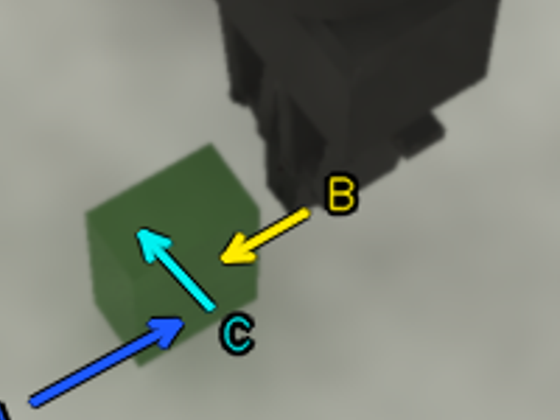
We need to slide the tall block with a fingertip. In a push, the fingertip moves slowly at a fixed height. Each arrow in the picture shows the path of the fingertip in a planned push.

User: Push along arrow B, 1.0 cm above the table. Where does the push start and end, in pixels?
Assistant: From (304, 213) to (226, 258)

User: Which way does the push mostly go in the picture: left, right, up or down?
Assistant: left

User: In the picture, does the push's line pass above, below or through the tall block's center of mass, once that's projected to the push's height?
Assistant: Through it

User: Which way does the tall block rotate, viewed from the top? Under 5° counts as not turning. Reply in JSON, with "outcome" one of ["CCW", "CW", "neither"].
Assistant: {"outcome": "neither"}
